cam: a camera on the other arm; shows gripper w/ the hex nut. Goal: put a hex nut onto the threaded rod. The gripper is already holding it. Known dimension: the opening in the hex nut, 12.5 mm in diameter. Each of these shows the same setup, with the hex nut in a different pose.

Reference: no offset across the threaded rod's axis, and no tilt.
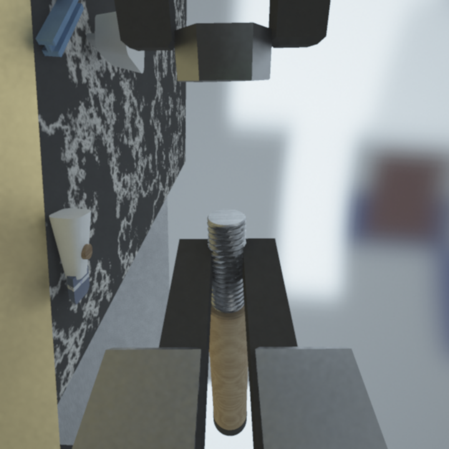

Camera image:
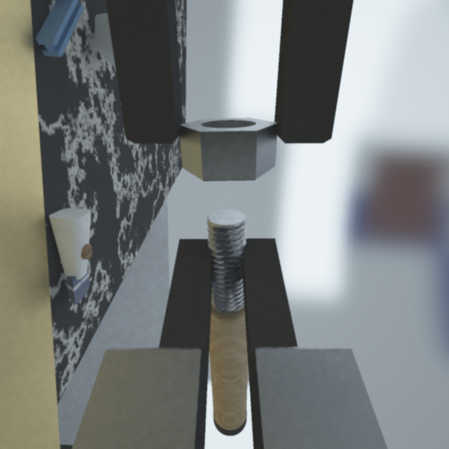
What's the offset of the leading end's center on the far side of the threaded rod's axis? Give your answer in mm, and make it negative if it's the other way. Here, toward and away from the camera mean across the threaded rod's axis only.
-9.6

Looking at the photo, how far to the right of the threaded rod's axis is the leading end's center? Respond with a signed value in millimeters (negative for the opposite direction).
0.8
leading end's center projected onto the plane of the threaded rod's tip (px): (229, 232)

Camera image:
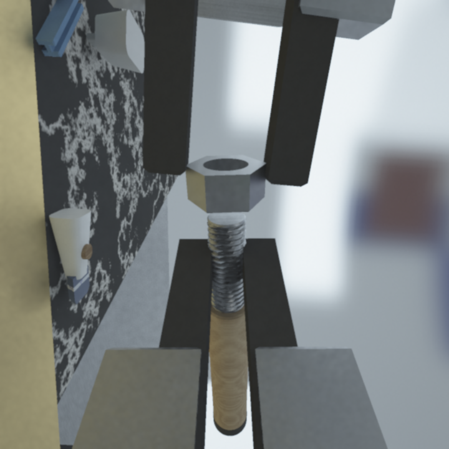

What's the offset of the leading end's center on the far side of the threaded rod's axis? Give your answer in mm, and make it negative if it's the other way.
0.0

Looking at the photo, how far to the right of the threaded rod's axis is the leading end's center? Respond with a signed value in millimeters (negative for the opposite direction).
0.1
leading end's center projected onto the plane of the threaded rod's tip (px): (226, 216)

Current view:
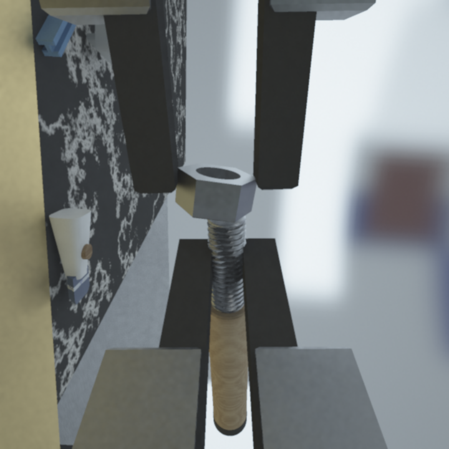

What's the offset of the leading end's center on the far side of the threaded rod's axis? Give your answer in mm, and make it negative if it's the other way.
-1.0

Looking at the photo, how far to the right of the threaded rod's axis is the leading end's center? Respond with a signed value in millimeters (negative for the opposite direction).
-3.7
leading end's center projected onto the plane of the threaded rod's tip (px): (214, 218)

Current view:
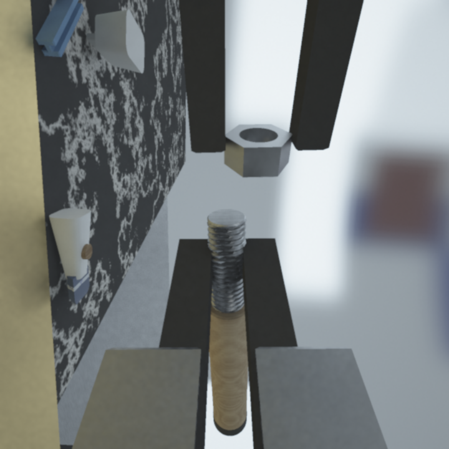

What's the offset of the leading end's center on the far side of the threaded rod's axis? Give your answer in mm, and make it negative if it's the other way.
20.6

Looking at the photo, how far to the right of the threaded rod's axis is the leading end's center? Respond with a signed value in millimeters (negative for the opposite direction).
9.4
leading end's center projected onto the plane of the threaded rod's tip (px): (255, 191)

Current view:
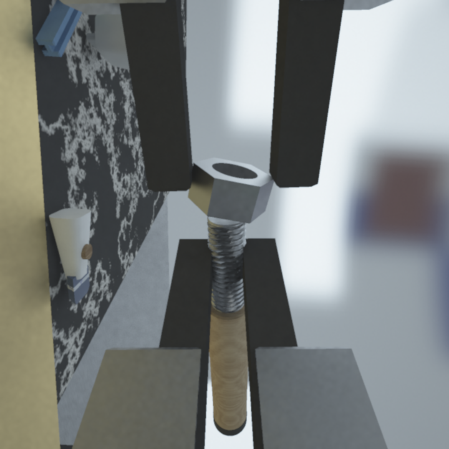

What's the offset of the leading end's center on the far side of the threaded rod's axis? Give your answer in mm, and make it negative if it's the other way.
-3.0

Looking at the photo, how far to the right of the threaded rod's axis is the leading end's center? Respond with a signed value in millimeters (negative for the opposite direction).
0.2
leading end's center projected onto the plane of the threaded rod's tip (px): (227, 221)

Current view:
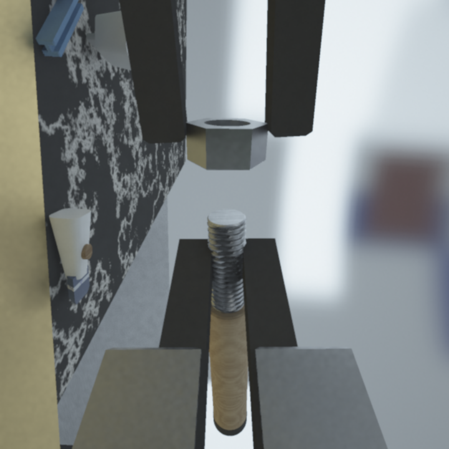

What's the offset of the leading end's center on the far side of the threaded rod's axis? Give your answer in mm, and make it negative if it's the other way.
3.5

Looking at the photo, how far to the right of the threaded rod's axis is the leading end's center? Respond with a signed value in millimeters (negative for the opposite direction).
0.3
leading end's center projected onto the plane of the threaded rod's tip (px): (227, 211)

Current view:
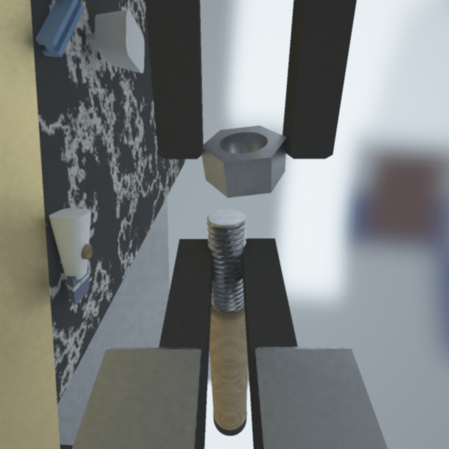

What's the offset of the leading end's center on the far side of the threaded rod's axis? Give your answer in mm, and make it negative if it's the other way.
0.4

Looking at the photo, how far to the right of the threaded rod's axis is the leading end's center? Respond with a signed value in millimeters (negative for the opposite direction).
5.5
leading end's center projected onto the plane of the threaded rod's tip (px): (244, 215)
